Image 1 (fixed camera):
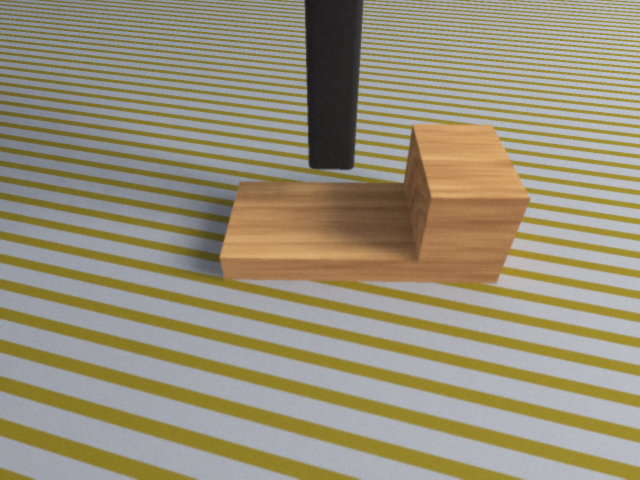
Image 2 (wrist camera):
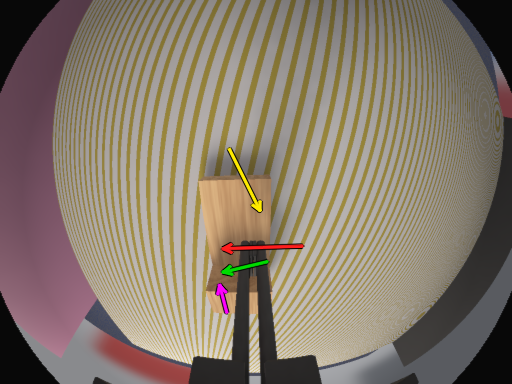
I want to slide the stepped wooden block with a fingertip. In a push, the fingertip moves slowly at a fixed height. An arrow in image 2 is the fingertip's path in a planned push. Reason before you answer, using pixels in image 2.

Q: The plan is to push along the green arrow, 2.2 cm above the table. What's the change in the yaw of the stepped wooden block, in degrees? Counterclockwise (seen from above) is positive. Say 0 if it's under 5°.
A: Center of mass: (239, 263)
Path: (267, 261) to (223, 272)
The line of the push goes through the center of mass.
That leaves almost no lever to turn it.
Answer: 0
